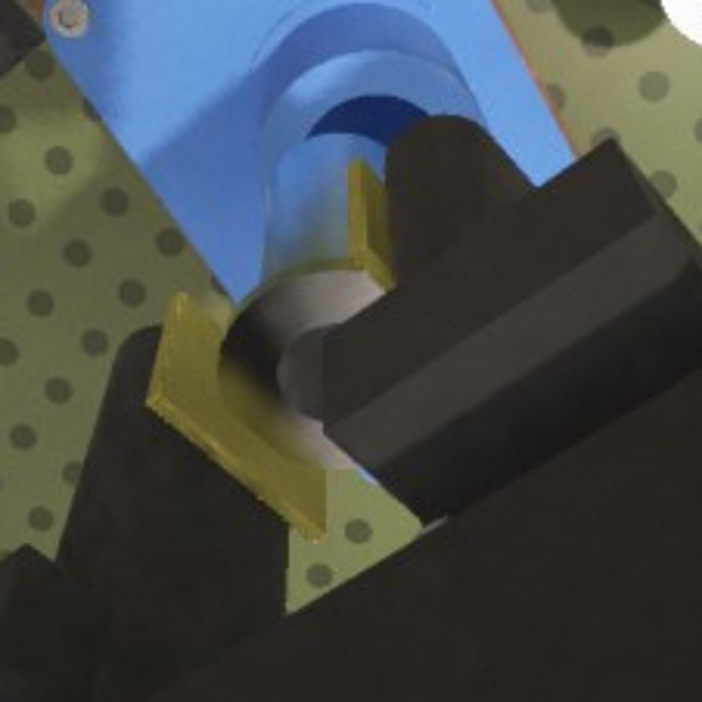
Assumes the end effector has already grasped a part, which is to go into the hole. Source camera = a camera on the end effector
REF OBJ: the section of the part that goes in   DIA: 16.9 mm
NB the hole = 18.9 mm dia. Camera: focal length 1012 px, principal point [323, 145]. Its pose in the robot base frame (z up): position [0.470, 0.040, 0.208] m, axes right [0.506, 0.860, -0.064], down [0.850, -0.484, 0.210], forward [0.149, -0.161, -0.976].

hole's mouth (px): [374, 165]
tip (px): [339, 195]
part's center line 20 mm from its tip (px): [340, 291]
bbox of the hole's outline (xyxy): [300, 94, 448, 231]
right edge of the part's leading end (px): [408, 186]
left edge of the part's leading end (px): [270, 205]
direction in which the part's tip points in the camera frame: [0.01, -0.45, 0.89]
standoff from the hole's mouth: 6.8 mm
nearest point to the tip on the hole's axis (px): [379, 187]
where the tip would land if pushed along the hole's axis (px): [336, 173]
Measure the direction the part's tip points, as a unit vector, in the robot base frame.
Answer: [-0.24, 0.08, -0.97]
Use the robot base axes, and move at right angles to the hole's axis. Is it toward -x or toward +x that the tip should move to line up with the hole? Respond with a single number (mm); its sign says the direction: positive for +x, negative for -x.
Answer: 1.5
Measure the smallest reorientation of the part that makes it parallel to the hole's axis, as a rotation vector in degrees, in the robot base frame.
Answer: [-4, -3, 1]
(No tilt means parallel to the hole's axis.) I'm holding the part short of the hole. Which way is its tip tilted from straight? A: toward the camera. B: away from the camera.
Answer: A
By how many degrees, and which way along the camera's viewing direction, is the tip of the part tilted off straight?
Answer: 4° toward the camera
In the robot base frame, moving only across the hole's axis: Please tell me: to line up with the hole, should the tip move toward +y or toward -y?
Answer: +y
